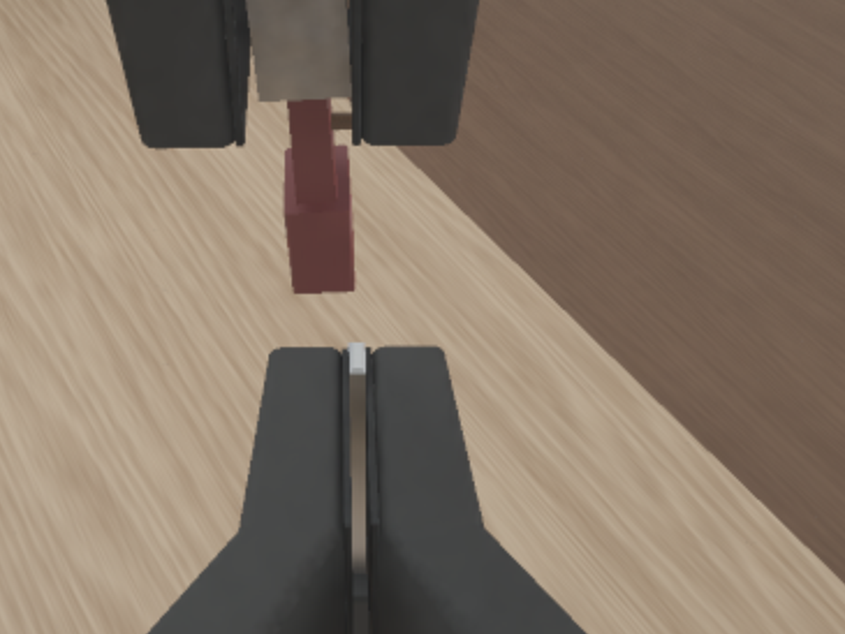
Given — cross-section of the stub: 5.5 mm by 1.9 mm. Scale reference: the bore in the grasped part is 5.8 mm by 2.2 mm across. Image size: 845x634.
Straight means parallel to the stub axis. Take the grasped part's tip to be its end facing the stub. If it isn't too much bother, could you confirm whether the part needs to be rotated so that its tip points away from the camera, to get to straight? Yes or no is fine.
No
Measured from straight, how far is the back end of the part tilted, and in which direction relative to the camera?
10°, toward the camera
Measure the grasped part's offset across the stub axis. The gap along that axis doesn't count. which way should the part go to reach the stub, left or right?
right
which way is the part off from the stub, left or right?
left
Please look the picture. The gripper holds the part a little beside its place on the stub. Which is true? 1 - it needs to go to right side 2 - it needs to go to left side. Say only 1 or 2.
1
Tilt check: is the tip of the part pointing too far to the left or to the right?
right
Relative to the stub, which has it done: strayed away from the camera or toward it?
away
